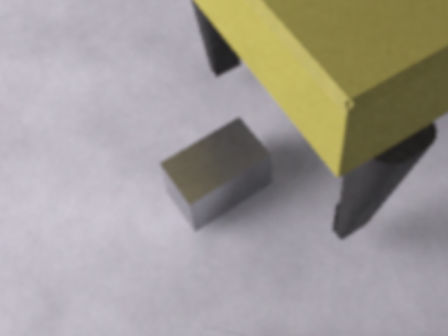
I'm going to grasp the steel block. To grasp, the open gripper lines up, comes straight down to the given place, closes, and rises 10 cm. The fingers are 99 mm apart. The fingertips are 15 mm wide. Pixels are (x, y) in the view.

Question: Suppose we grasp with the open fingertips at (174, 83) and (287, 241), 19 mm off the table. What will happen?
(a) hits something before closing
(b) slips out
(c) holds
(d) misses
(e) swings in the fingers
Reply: c
